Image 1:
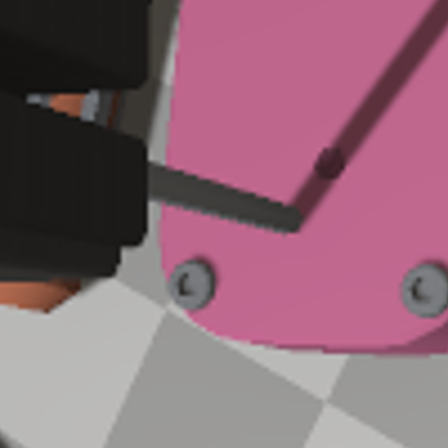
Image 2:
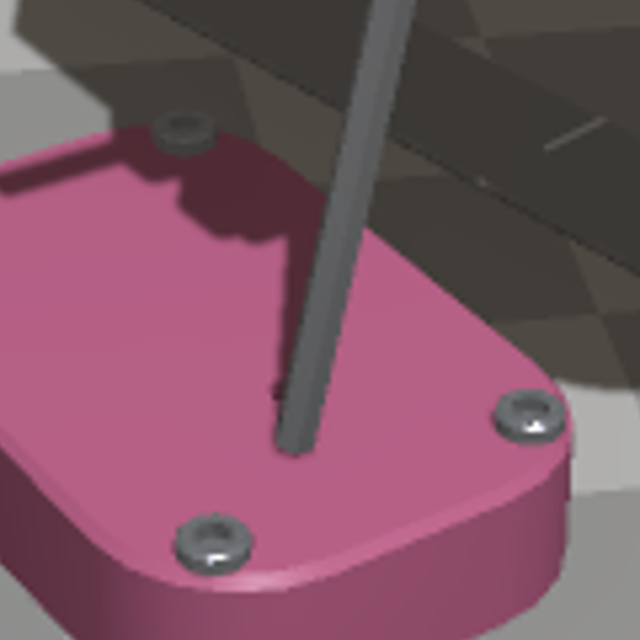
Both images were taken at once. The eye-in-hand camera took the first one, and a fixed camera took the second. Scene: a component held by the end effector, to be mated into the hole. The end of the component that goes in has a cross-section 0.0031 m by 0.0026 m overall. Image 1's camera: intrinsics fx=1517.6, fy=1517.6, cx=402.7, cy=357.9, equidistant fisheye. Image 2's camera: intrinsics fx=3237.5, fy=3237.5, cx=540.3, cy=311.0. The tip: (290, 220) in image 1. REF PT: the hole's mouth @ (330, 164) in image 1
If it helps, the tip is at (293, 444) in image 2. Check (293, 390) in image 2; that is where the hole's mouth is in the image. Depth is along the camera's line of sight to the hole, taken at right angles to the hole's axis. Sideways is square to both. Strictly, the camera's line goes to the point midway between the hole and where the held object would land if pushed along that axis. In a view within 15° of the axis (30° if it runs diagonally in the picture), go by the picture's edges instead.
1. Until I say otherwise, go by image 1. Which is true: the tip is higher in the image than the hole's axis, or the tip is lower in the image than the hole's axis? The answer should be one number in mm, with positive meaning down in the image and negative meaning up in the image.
6.7
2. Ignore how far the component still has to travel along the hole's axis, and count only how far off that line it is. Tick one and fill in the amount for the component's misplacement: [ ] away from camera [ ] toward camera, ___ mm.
Away from camera, 1.6 mm
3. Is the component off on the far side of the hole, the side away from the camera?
Yes
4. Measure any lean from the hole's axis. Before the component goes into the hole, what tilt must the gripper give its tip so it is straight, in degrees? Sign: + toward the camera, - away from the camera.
+11°
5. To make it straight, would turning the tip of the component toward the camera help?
Yes
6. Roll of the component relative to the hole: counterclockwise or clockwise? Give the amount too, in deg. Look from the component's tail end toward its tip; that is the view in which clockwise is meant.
Unclear from this view: probably between 18 degrees clockwise and 16 degrees counterclockwise. A closer look or another angle would help.
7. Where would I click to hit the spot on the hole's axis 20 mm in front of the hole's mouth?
(230, 120)
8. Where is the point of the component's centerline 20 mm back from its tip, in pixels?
(220, 200)
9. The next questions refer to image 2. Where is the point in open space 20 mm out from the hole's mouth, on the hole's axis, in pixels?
(293, 147)
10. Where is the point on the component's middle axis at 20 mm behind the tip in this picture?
(348, 196)
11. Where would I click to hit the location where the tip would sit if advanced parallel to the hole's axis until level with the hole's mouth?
(293, 448)
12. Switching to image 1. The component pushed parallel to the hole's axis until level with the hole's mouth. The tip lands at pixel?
(292, 221)
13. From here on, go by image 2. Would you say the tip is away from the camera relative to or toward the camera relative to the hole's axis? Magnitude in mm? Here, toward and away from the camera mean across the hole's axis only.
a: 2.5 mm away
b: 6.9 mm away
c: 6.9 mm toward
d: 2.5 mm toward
c
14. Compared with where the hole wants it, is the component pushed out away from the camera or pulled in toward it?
Pulled in
